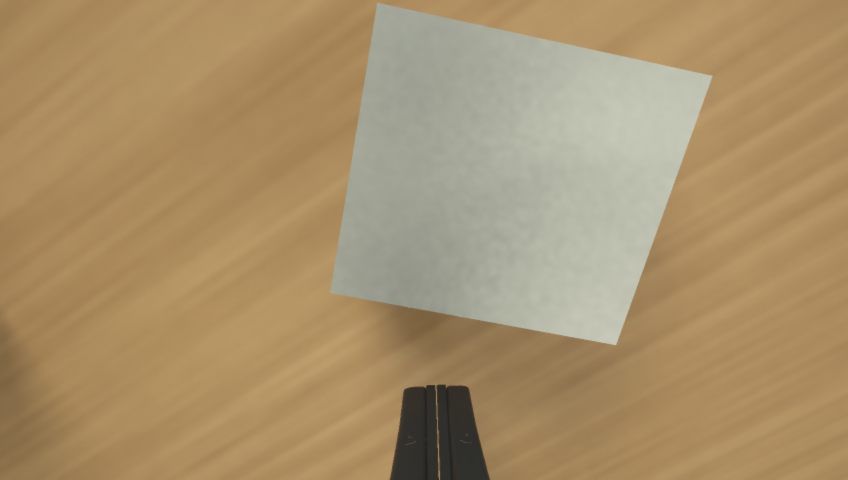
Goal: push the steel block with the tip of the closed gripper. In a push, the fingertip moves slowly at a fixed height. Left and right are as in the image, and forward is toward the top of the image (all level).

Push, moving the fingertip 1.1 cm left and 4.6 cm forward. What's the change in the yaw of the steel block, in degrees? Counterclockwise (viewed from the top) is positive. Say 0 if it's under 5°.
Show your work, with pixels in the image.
The push goes from (436, 395) to (369, 159).
In the image, it goes mostly up.
The center of mass is at (497, 171). Projected to the push's height, it's at (495, 167).
The push's line passes left of the center of mass.
Pushing up, left of the center of mass, turns it clockwise.
Answer: -37
